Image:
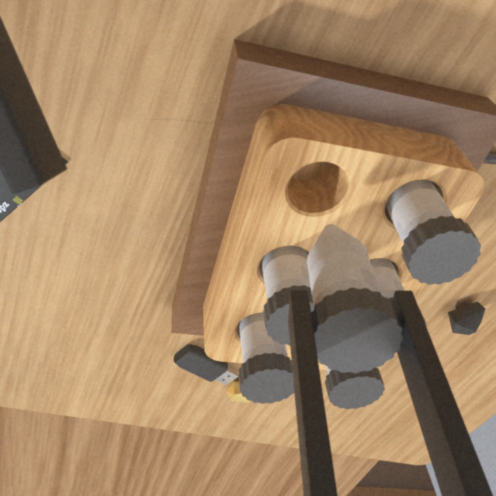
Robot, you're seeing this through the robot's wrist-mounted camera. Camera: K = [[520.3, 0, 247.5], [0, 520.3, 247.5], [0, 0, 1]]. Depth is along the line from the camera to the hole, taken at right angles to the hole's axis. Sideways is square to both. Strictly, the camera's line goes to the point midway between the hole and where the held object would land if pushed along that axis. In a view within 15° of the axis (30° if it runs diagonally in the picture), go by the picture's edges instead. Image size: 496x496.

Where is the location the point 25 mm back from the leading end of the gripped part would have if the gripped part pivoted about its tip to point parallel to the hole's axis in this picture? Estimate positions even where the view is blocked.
[345, 275]

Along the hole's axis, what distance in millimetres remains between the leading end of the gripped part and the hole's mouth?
15.8 mm

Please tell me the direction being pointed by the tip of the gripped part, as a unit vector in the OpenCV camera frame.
[0.00, -0.58, 0.81]

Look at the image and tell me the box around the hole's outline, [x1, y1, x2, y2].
[287, 163, 349, 214]

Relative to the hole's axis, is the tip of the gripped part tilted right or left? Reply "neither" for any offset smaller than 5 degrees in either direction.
neither

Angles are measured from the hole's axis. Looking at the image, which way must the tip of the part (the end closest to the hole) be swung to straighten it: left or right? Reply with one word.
left

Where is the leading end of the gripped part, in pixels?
[330, 229]

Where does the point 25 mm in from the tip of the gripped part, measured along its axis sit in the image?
[340, 270]

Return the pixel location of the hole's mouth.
[318, 189]

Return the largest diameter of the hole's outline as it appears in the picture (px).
63

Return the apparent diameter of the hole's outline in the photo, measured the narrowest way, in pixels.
49

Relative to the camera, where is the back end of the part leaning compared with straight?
Toward the camera

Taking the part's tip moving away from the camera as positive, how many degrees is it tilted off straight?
7°

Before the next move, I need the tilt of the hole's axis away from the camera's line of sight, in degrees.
37

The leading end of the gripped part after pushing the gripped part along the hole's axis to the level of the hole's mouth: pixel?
[322, 204]

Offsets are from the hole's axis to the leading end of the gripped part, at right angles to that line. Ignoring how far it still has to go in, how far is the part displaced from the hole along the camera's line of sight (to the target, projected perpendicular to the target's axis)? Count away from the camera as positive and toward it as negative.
+7.6 mm

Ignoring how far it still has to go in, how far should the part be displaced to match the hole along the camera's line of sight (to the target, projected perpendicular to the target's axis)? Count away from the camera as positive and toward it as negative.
-7.6 mm
